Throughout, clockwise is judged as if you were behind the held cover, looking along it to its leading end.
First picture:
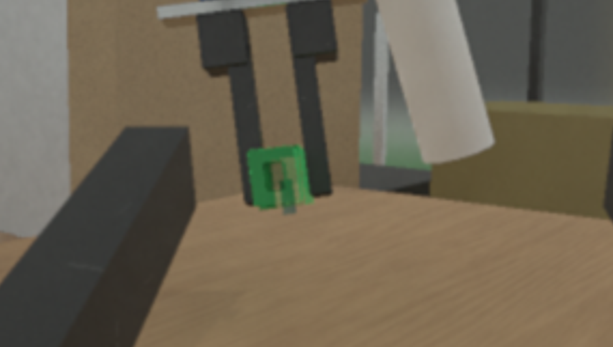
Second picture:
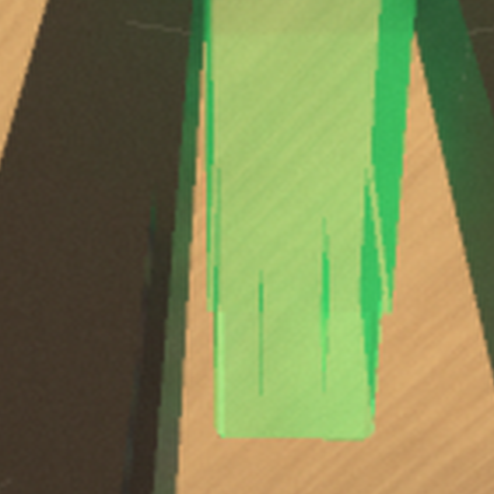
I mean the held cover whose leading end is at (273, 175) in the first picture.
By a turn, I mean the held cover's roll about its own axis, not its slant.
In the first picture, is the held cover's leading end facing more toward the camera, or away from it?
toward
